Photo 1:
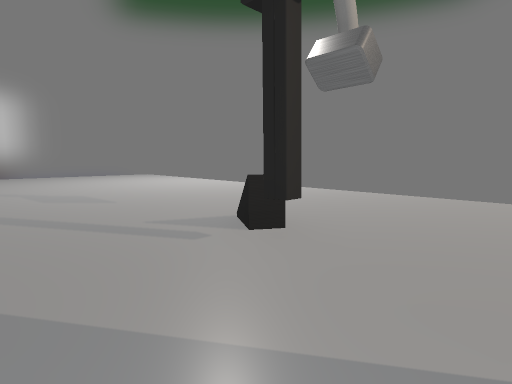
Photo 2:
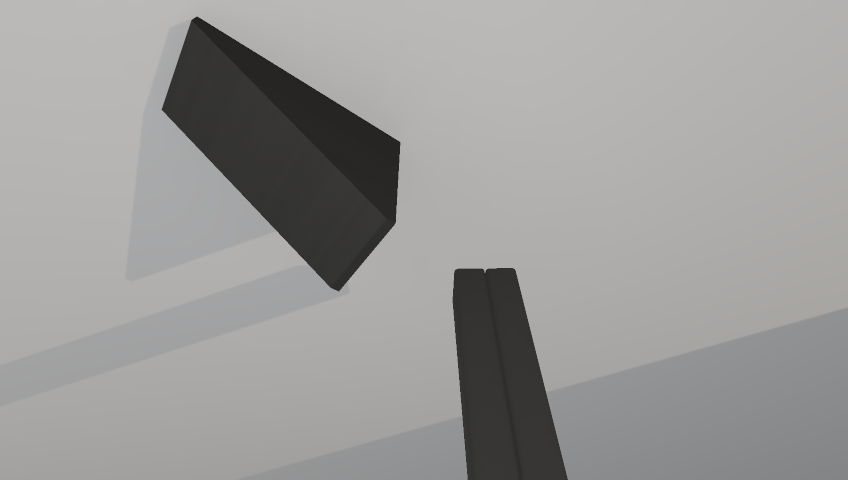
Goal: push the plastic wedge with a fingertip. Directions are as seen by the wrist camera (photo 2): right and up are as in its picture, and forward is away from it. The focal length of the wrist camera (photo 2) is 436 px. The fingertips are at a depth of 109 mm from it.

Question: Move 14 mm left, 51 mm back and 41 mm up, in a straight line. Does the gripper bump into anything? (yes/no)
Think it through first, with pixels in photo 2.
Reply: Path of the gripper's tip: [483, 286] to [433, 17]
Height above the table: 22 mm to 35 mm
Nothing is in the way.
Answer: no

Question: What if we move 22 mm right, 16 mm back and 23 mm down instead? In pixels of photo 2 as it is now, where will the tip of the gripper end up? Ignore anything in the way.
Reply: [595, 402]

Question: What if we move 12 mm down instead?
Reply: [483, 334]

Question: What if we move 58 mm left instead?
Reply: [250, 286]

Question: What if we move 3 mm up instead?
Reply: [483, 275]

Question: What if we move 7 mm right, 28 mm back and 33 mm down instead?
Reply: [540, 477]
